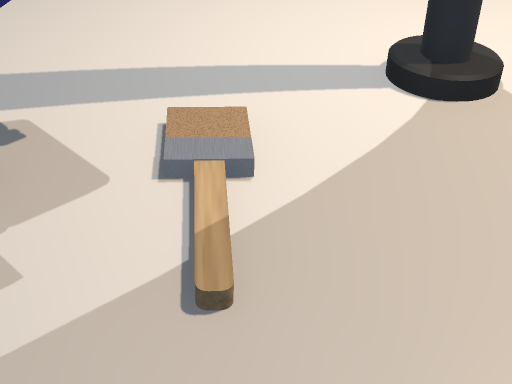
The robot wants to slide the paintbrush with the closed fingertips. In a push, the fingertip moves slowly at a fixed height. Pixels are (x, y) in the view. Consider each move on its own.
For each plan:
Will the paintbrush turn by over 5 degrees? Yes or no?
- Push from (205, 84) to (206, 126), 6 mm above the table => No
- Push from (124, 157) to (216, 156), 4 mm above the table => Yes
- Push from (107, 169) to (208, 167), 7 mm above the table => No
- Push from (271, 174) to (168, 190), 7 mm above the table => Yes
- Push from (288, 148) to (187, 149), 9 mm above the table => Yes
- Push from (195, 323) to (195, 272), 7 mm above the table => No
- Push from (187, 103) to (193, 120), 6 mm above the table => No
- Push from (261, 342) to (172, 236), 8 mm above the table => Yes
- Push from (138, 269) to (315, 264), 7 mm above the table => Yes
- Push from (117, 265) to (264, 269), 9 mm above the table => Yes
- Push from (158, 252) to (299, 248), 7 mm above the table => Yes
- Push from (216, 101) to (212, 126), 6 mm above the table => No
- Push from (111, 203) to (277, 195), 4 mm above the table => Yes
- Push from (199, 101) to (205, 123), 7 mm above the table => No
